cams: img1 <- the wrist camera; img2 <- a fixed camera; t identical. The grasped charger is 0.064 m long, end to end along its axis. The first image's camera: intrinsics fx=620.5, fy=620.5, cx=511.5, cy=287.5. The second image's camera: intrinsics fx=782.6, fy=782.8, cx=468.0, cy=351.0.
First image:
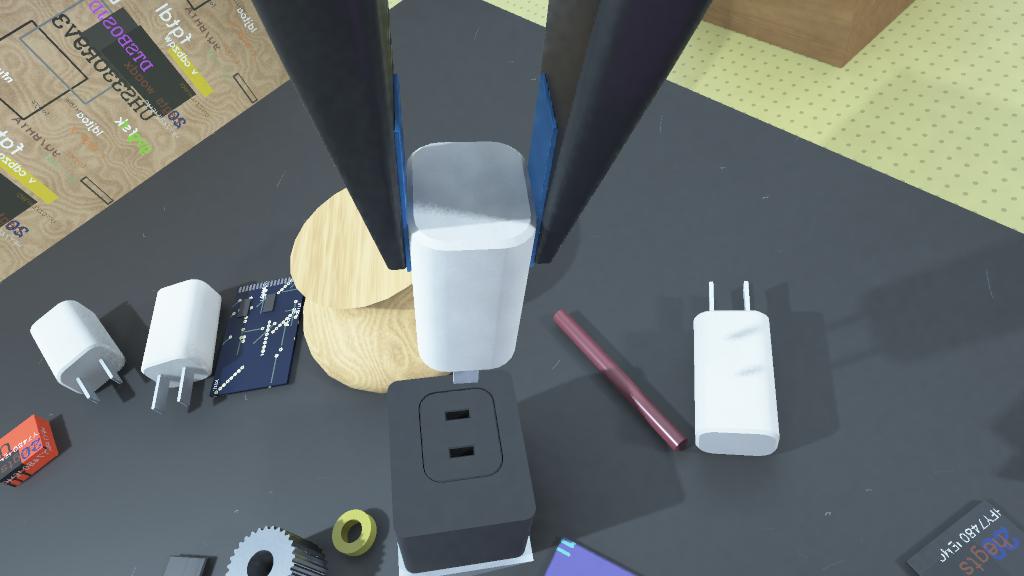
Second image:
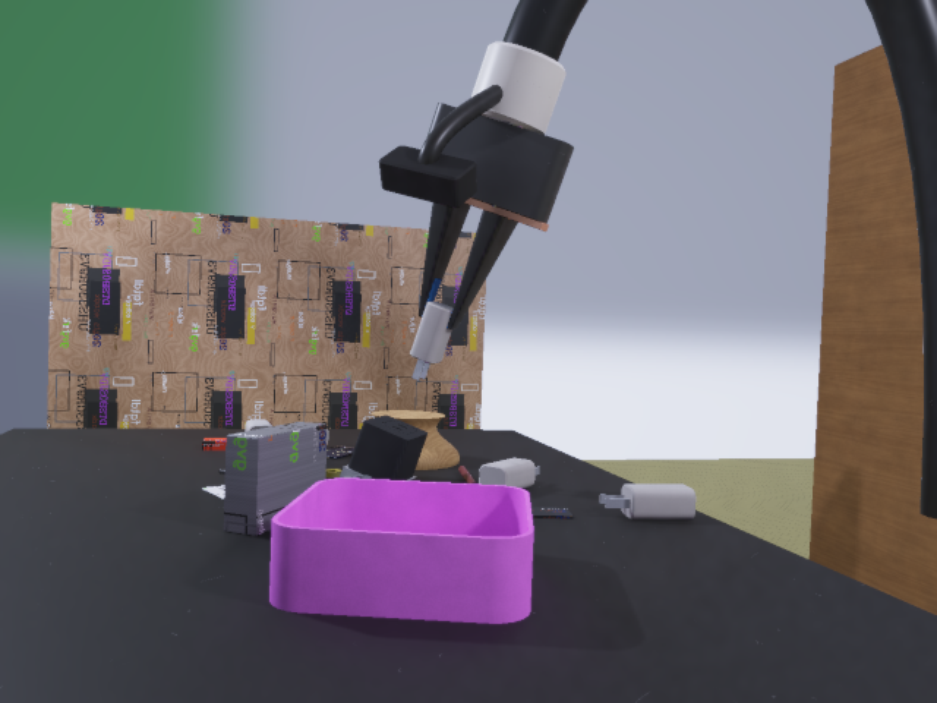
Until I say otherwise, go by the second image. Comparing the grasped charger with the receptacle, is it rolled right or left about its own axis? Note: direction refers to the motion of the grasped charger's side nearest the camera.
Left

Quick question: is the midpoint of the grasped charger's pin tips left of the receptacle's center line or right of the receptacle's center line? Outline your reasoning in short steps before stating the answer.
Leading end at x=418, y=378, receptacle at x=399, y=427
Gap along the axis ≈ 43.7 mm
Pushed straight in, it lands at x=401, y=427
Its miss has a component of 1.6 px right
Scale that way ≈ 1.2 px/mm
Offset = 1.6 / 1.2 = 1.3 mm
Final answer: Right

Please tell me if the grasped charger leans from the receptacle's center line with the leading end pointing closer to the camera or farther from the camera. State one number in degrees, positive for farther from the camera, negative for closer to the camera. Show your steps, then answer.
If it were straight, the grasped charger would be seen about 80° from end-on
It's seen about 77° from end-on
Its rear end leans 80 - 77 = 3° closer to the camera, so its leading end points farther from the camera
Final answer: 3
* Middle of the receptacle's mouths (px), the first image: x=459, y=432
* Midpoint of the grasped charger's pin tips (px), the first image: x=463, y=359
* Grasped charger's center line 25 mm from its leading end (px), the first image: x=465, y=307
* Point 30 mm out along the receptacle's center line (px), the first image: x=459, y=386
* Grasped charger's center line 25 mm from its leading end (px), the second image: x=428, y=350
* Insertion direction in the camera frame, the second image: [-0.33, 0.94, 0.12]
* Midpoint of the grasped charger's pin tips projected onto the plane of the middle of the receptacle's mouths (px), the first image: x=464, y=431
